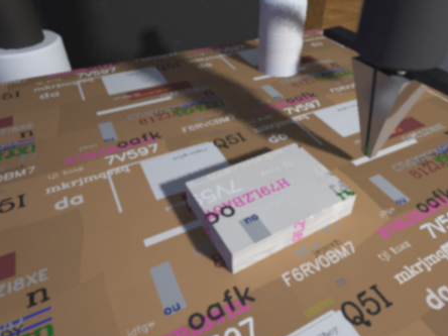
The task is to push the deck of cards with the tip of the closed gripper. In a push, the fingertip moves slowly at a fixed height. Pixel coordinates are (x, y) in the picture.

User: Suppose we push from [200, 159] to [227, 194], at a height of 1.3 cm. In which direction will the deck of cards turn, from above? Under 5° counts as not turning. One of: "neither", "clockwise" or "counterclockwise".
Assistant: counterclockwise
